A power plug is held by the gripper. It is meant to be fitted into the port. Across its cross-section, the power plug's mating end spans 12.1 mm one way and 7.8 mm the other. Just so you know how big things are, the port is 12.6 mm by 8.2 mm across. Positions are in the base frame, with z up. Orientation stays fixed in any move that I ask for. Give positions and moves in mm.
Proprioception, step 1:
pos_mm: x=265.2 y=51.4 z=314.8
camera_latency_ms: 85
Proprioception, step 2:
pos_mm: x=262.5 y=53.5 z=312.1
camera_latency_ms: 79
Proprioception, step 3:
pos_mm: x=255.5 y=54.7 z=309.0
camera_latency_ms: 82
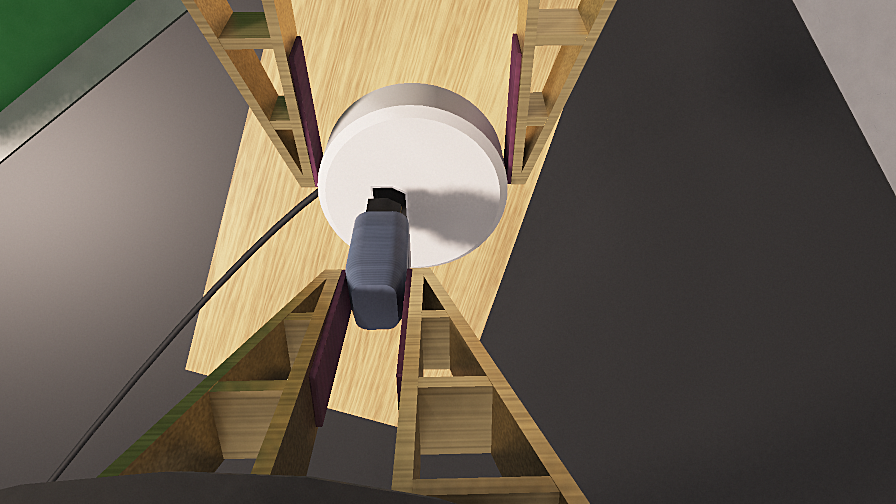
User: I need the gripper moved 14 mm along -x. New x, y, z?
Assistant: x=241.5 y=54.7 z=309.0
